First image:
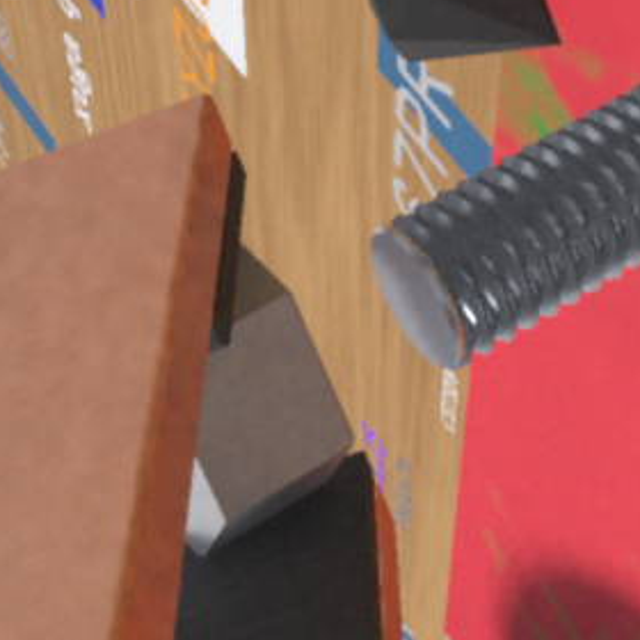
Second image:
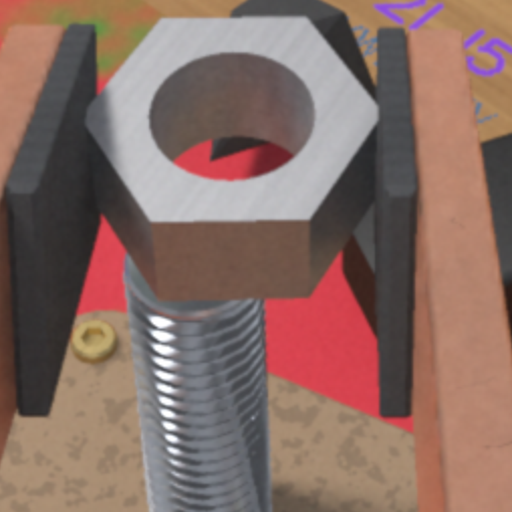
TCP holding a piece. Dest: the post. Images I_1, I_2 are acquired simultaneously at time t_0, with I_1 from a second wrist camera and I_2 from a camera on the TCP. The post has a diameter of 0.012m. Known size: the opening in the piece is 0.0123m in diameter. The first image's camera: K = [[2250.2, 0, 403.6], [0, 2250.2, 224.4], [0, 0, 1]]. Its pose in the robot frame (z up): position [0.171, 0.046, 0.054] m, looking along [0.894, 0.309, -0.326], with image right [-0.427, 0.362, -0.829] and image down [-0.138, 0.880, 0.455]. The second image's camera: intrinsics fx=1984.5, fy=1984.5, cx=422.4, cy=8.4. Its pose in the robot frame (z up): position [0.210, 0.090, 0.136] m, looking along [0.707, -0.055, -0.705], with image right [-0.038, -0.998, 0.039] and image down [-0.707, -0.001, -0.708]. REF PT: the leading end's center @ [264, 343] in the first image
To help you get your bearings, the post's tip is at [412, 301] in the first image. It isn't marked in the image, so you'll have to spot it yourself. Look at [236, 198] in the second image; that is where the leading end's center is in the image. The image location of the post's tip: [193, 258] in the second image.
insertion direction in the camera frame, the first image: [0.83, -0.46, 0.33]
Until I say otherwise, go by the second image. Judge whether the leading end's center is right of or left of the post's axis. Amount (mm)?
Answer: right, 4 mm
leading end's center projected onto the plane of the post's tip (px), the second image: [240, 293]
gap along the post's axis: 12 mm
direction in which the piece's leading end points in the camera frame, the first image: [0.81, -0.46, 0.37]
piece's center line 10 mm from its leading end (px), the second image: [232, 116]
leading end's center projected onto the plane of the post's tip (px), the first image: [414, 260]
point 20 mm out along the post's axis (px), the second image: [182, 95]
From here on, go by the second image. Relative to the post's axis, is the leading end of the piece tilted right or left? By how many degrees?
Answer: 0°
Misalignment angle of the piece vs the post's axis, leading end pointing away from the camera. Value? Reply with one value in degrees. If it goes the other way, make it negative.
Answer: 3
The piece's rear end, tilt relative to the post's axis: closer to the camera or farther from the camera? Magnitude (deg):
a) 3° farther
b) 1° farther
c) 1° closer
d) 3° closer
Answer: d
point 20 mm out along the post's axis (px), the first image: [169, 438]
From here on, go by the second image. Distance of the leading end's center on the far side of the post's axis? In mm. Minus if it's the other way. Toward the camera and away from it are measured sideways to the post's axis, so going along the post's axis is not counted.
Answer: -4
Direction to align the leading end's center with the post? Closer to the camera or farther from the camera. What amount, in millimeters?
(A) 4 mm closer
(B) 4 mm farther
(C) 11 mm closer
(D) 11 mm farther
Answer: B
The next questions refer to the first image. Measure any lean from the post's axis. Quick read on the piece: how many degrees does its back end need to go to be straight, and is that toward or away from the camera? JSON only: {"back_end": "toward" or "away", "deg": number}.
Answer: {"back_end": "away", "deg": 3}
